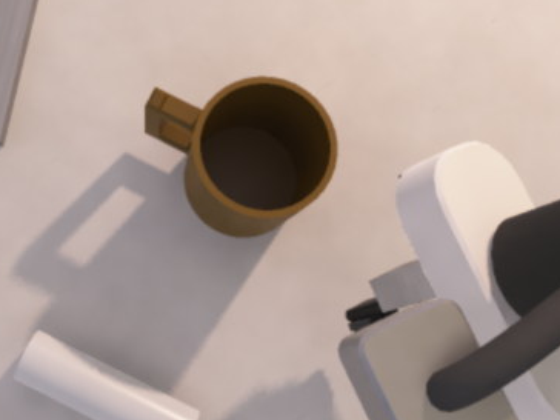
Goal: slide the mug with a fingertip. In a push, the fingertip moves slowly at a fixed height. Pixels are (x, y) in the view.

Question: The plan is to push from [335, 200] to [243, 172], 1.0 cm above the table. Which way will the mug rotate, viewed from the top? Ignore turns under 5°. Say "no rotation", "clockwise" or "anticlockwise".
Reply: no rotation
